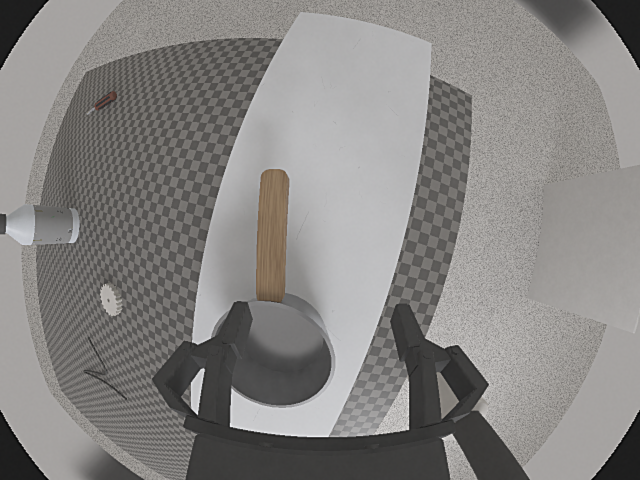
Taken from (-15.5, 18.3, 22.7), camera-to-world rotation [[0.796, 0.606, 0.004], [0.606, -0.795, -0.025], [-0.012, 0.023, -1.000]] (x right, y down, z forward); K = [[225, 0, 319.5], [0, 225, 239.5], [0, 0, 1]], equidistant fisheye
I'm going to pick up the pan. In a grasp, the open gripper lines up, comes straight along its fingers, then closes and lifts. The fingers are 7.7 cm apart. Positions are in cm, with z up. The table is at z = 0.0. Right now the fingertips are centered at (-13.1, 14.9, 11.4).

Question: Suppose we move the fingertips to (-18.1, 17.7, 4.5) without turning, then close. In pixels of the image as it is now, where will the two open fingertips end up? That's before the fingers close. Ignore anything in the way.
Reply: (248, 222) and (340, 222)

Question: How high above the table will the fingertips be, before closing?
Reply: 4.5 cm

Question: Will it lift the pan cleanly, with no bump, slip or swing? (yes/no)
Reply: no
